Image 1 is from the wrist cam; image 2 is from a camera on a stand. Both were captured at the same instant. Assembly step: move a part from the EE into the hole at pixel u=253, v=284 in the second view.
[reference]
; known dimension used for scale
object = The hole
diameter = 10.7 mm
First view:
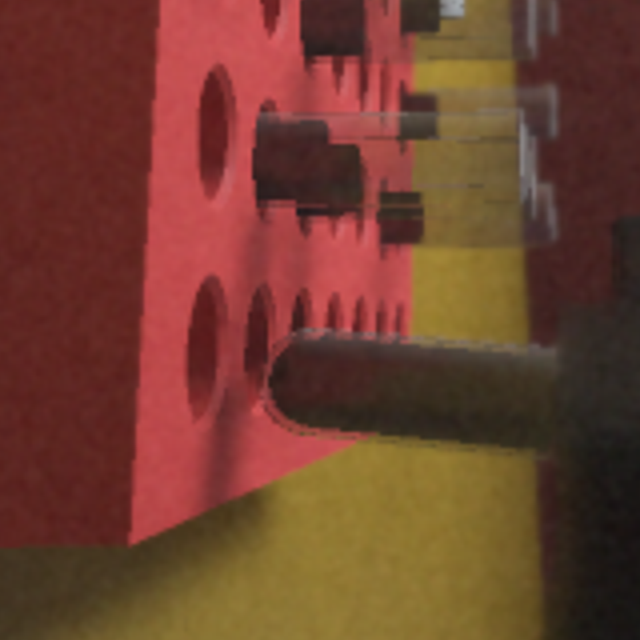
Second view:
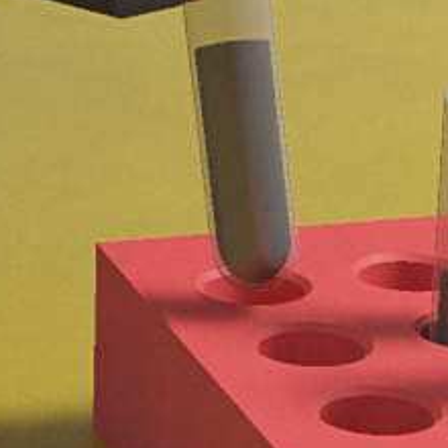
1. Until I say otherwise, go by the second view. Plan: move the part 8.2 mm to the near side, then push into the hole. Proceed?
No. That move goes the wrong way. Tilt the part's rear end 8 degrees right and 8 degrees to the near side, pivoting on its tip. Move the part 8.2 mm to the far side. Then slide it straight in.
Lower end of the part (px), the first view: [263, 376]
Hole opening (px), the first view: [209, 351]
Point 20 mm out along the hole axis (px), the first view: [460, 347]
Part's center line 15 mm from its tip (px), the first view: [433, 392]
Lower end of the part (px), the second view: [259, 289]
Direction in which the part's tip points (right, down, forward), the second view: [0.12, 0.98, 0.18]
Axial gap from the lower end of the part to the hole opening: 2.5 mm
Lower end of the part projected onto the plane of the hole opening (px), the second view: [258, 313]
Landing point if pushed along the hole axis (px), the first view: [234, 377]

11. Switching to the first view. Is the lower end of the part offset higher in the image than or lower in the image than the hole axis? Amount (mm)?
Lower, 2.1 mm
